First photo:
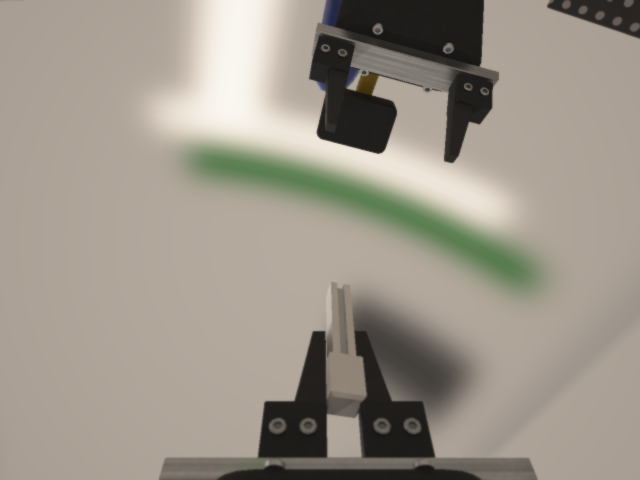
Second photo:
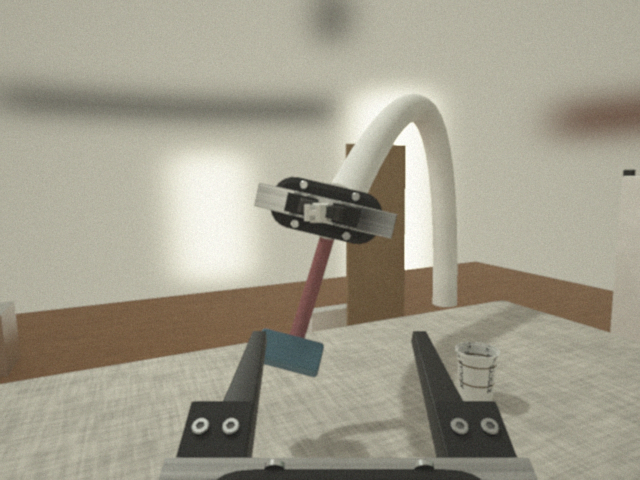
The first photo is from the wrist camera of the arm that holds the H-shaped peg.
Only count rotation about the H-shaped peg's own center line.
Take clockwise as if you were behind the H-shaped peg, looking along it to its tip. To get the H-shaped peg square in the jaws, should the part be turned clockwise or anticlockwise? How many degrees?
14 deg anticlockwise
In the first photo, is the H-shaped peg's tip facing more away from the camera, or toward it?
away
